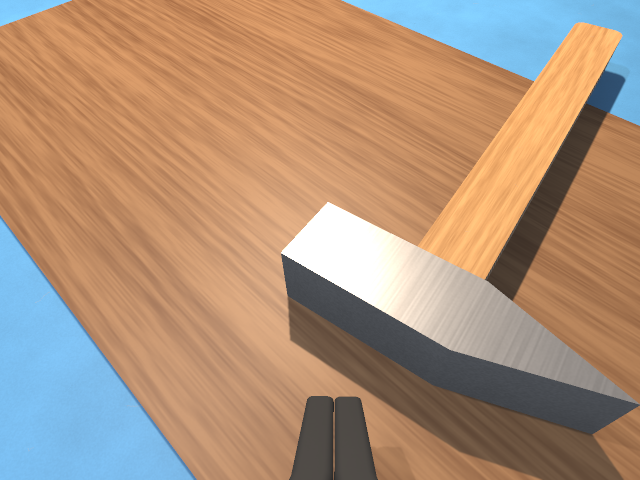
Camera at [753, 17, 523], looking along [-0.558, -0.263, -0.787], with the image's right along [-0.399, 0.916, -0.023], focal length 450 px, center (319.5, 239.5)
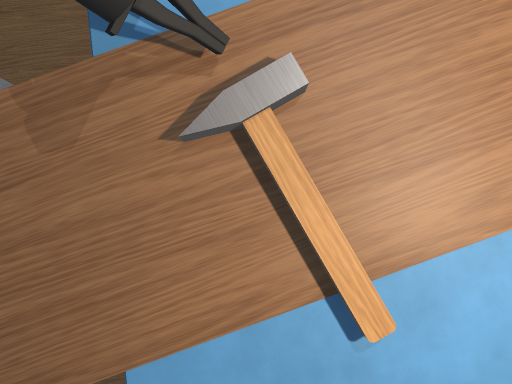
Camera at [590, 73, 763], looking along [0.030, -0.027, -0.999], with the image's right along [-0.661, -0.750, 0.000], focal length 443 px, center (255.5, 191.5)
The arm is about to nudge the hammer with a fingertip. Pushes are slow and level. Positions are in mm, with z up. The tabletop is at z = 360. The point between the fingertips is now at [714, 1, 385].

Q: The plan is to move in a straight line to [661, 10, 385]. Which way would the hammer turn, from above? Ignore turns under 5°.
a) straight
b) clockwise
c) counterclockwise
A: a

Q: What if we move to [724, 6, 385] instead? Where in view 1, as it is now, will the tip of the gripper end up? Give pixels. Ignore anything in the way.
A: [336, 455]

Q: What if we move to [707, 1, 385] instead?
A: [343, 390]

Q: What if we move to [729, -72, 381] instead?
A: [113, 371]

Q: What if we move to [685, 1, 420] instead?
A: [374, 273]

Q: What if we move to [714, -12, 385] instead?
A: [296, 396]
